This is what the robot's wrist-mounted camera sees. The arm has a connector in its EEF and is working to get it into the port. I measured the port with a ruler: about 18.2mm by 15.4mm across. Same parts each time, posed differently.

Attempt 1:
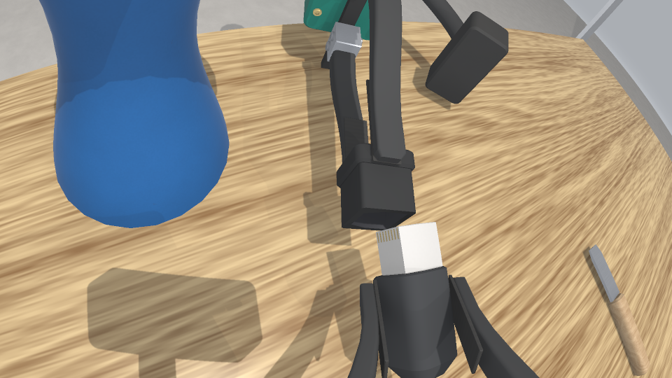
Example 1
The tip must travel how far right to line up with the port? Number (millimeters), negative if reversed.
-8.9
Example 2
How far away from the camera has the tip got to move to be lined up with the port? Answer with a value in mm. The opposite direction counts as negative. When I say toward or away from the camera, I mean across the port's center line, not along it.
3.5

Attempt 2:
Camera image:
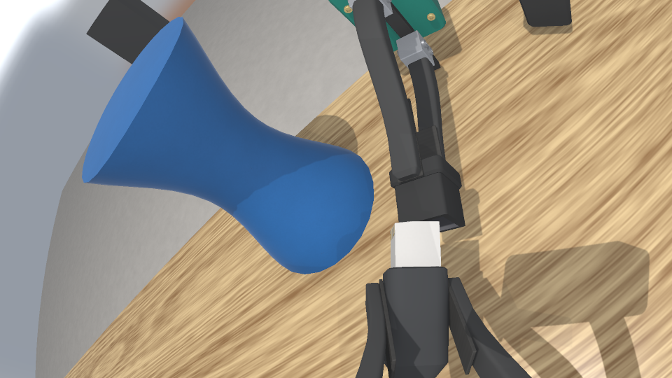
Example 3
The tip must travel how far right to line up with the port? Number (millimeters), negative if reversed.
7.7
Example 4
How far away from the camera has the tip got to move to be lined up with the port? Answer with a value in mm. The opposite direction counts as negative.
15.4

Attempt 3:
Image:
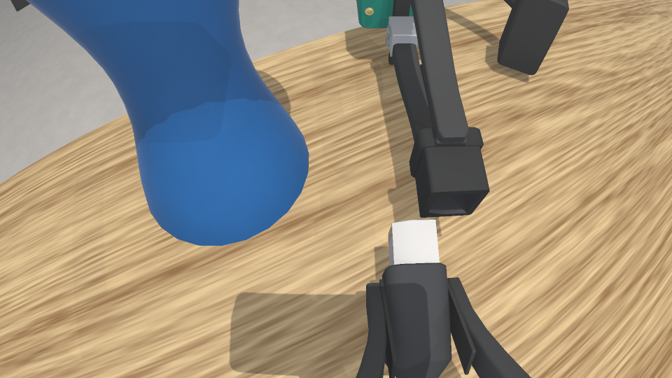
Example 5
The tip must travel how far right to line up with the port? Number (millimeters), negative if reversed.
16.3
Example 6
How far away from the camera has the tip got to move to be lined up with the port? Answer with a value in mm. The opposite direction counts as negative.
-6.1

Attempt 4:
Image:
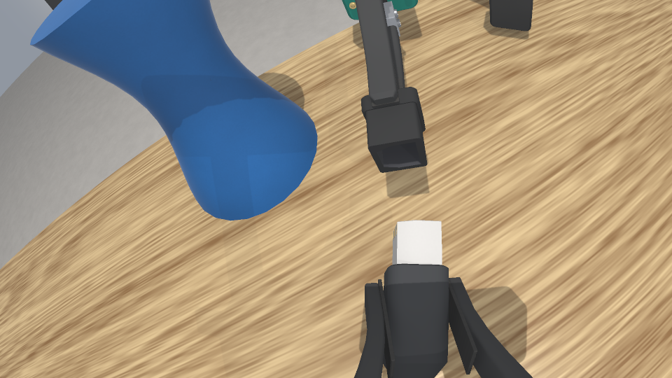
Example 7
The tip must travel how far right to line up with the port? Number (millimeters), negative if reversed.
-3.4
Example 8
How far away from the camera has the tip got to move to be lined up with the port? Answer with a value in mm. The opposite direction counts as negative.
0.5

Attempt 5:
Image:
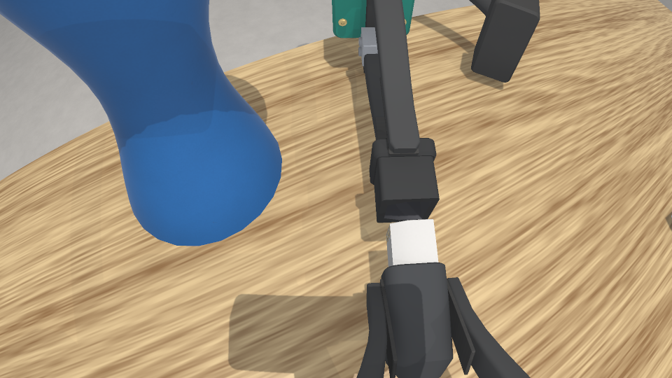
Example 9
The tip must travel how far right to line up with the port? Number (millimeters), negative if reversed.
0.0
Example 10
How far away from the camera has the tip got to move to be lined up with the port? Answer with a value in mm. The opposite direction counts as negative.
0.0

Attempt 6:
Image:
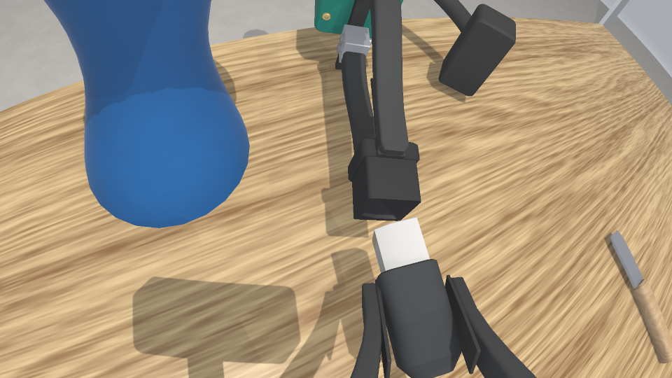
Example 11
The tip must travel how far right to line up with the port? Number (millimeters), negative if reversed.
-2.0
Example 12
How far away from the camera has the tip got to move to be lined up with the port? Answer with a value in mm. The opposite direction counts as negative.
5.2
